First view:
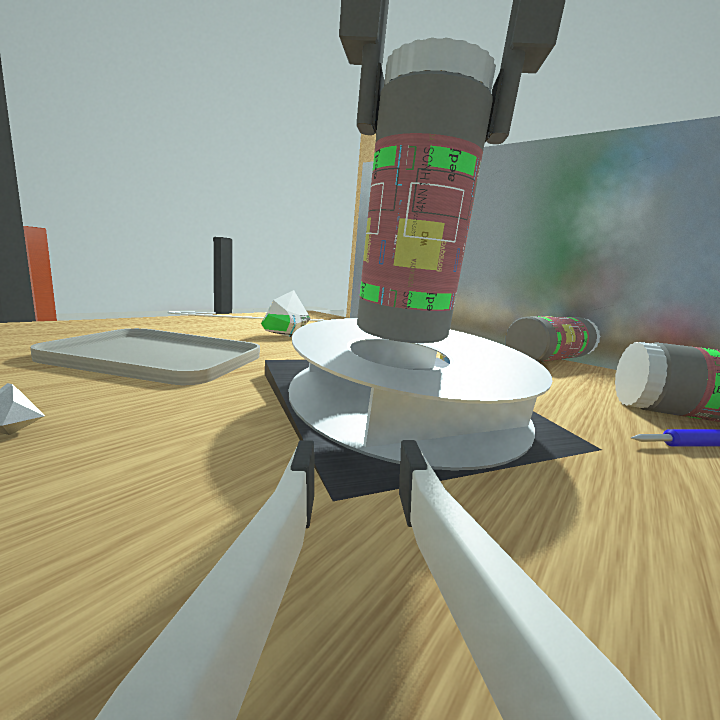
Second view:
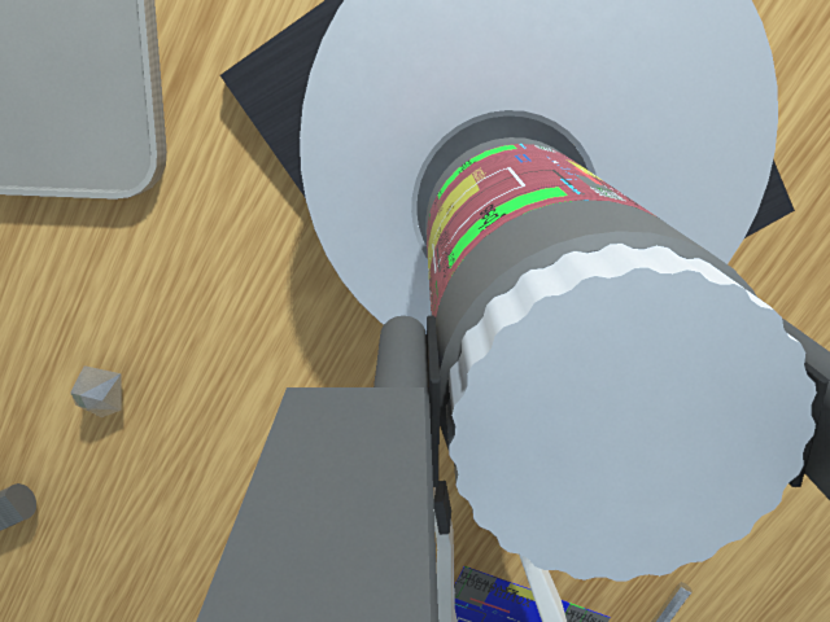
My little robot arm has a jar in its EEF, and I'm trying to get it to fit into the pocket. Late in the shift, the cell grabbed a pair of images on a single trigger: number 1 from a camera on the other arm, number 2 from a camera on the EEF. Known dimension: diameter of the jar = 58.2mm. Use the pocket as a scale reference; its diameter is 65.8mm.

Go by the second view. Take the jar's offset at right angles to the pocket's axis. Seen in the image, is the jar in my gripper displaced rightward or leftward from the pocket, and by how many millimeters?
Leftward, 0.9 mm

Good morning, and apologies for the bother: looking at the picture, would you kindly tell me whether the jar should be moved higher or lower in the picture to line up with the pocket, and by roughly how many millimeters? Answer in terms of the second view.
Higher, by 1.8 mm

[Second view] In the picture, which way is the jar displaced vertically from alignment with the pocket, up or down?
Down
